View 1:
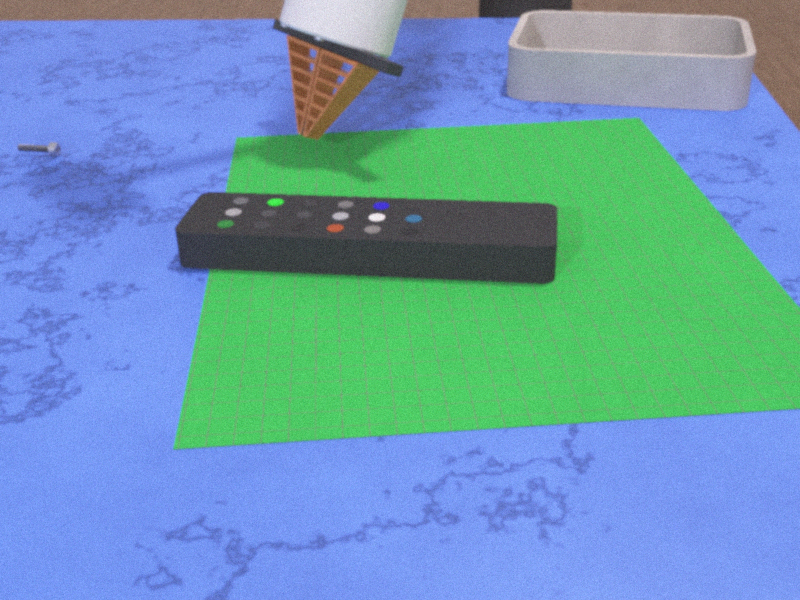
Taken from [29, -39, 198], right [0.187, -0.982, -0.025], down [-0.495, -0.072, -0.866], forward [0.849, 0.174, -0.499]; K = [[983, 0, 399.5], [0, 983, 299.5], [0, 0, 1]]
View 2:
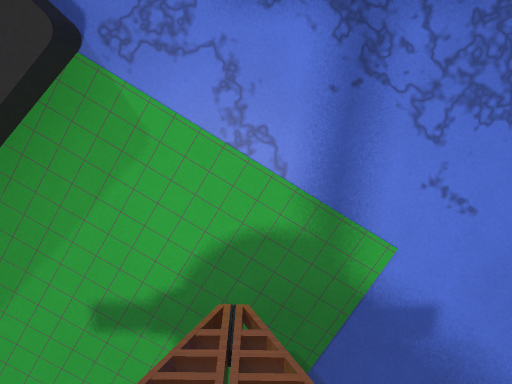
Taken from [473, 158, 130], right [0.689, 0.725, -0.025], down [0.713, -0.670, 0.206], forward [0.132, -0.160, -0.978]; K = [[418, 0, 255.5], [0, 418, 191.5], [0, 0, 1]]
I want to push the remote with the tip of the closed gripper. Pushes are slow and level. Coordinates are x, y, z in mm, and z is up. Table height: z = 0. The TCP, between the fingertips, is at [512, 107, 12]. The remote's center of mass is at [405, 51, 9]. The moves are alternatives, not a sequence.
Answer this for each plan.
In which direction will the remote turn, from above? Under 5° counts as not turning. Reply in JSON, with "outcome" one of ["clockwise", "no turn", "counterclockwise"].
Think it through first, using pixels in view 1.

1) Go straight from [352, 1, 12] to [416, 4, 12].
Center of mass: [368, 235]
Path: [466, 297] to [478, 224]
Looking along the push, its line passes 47 mm right of the center of mass.
Pushing on the right turns it counterclockwise.
Answer: {"outcome": "counterclockwise"}

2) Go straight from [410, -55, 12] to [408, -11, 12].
Center of mass: [368, 235]
Path: [615, 237] to [510, 233]
The line of the push goes through the center of mass.
That leaves almost no lever to turn it.
Answer: {"outcome": "no turn"}
